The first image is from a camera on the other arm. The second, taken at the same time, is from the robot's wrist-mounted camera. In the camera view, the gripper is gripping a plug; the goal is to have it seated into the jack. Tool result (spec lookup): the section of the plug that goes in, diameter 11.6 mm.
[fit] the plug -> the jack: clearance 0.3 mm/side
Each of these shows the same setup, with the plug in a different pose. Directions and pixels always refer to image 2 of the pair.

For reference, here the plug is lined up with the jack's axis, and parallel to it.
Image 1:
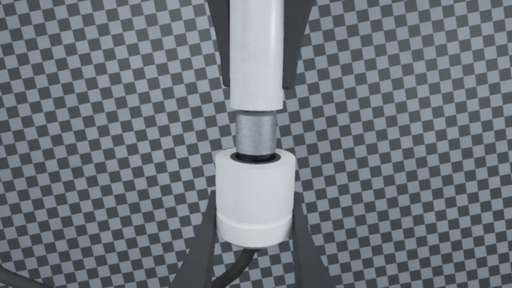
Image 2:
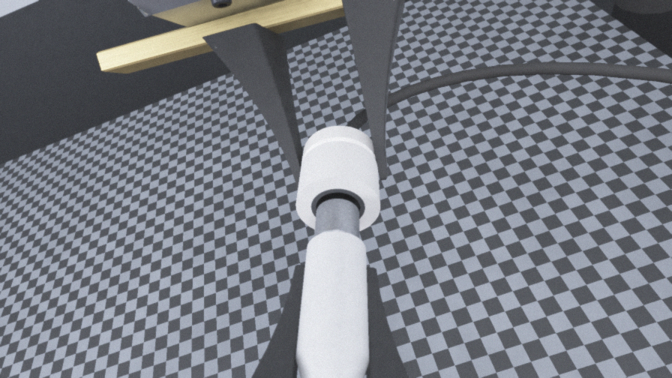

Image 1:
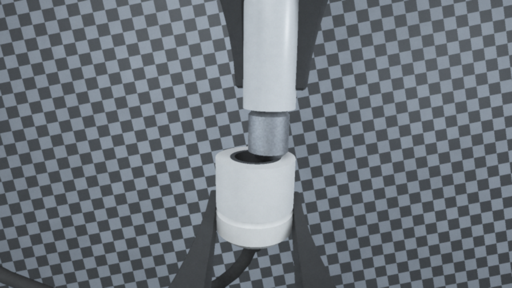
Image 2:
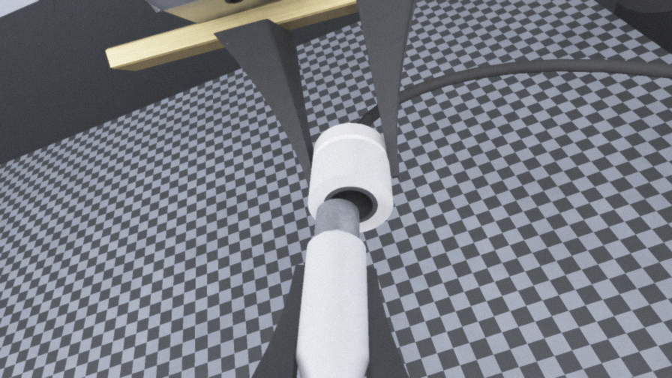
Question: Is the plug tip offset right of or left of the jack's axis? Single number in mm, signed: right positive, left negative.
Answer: -3.4
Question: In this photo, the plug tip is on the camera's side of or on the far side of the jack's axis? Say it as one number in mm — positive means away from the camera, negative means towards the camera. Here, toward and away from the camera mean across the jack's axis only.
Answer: 1.2
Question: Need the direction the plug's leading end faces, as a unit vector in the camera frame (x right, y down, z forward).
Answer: [0.03, -0.70, 0.72]
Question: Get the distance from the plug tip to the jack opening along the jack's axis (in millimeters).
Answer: 0.1

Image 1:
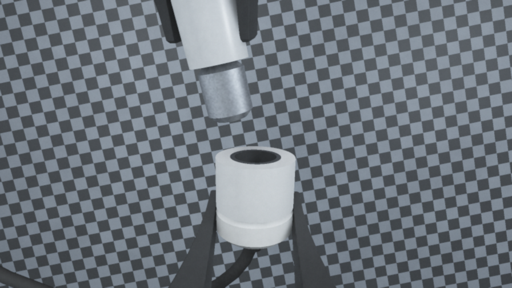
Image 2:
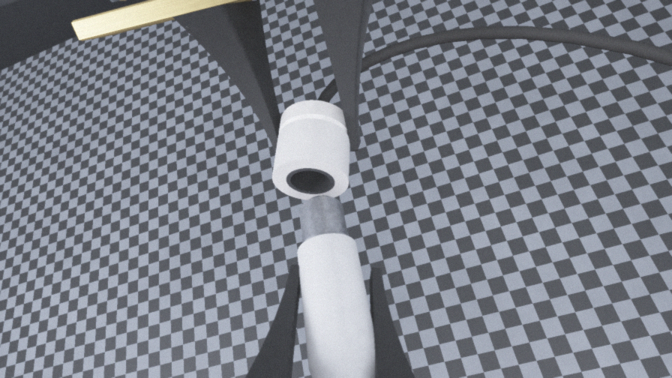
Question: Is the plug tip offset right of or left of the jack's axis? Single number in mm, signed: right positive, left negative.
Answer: 3.3
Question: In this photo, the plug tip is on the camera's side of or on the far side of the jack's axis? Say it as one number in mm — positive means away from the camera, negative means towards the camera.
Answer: -8.8
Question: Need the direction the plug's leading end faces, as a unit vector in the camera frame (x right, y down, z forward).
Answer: [-0.14, -0.77, 0.62]
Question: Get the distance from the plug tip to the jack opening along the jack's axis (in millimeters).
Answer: 12.4

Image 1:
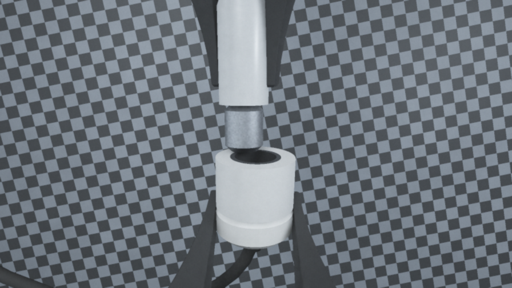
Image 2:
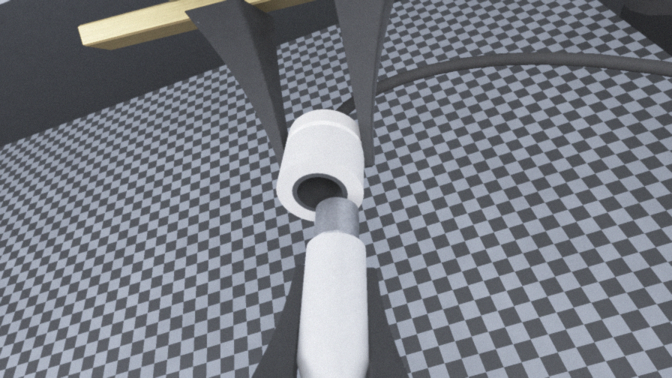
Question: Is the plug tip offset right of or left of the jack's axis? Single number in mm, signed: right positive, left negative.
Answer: 5.0
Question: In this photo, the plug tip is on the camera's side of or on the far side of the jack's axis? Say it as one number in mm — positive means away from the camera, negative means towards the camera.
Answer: 3.9
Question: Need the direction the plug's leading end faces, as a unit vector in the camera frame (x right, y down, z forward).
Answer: [0.03, -0.74, 0.67]
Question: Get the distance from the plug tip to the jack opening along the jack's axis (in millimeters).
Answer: 0.4

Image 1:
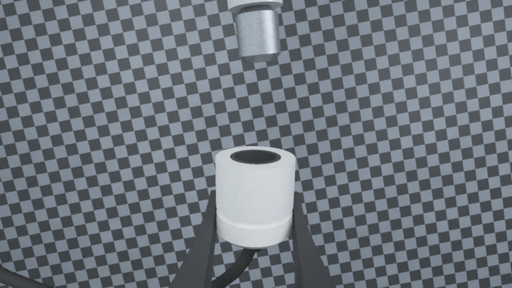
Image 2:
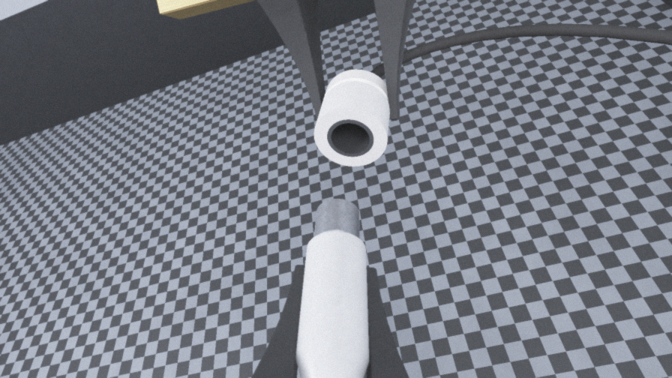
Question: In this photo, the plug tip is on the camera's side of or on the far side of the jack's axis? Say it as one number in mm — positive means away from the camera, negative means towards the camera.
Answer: 3.3
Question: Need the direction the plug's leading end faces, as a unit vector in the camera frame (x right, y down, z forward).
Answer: [0.03, -0.70, 0.72]
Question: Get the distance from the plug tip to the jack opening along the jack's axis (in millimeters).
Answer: 26.6
